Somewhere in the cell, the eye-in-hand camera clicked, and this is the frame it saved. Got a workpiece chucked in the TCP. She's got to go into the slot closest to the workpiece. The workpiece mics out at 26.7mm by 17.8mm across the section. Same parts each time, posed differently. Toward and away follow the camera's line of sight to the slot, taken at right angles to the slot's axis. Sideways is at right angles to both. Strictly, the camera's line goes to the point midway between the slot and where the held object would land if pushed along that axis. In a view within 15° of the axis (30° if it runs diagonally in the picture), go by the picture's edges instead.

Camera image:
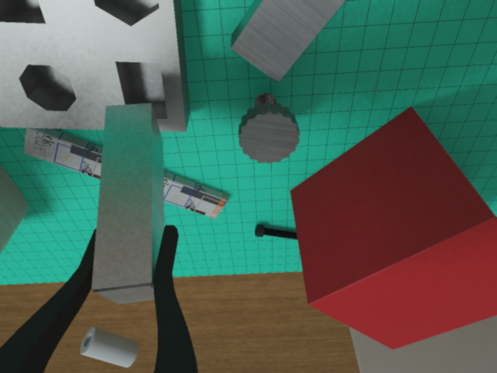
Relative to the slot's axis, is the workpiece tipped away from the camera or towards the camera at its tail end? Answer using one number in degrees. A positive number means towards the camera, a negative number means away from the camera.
-14

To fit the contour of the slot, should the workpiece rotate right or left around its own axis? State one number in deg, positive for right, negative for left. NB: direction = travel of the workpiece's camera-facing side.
1

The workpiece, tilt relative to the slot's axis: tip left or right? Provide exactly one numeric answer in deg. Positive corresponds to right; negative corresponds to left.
-16
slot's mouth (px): (143, 92)

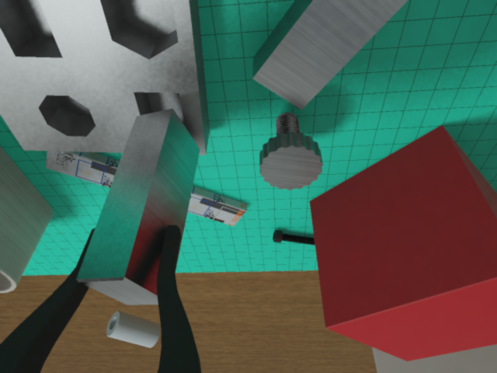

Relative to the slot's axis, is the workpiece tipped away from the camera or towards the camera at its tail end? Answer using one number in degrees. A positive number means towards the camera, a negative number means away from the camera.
-8

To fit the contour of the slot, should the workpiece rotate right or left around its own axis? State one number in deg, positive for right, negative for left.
19
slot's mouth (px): (162, 119)

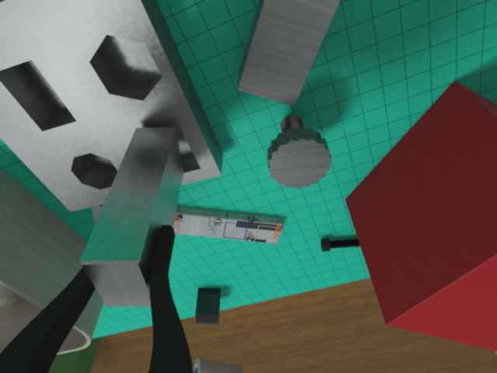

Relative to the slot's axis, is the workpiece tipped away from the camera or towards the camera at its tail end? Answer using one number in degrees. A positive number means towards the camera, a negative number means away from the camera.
-1

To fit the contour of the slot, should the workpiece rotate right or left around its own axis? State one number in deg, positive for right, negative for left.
-16

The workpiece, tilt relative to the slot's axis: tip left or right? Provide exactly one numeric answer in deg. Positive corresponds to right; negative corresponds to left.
0
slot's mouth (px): (171, 152)

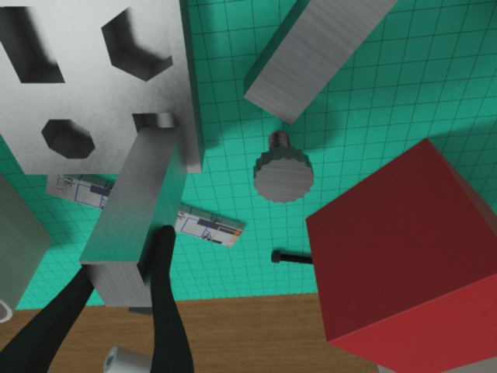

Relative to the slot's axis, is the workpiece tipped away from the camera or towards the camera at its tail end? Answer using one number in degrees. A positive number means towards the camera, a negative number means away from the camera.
-1

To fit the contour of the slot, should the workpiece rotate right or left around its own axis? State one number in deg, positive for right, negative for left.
0

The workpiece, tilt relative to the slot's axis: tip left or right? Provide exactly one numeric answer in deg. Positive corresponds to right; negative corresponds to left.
1
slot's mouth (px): (159, 139)

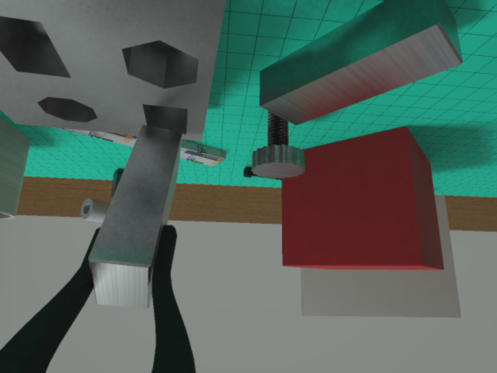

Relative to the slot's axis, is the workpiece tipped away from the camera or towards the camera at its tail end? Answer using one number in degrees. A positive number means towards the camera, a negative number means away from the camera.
32

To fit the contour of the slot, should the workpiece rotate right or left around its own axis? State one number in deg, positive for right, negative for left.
-1

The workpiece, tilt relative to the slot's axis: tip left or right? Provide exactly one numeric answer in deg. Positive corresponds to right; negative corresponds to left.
7
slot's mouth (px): (166, 120)

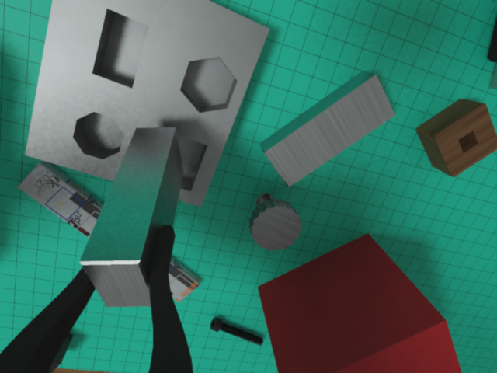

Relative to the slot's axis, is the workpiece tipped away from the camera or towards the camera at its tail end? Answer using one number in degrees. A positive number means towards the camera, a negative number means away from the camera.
-20

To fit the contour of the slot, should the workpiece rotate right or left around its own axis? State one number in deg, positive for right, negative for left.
24

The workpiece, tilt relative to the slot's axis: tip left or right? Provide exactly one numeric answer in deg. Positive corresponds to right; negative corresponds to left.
1
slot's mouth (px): (181, 163)
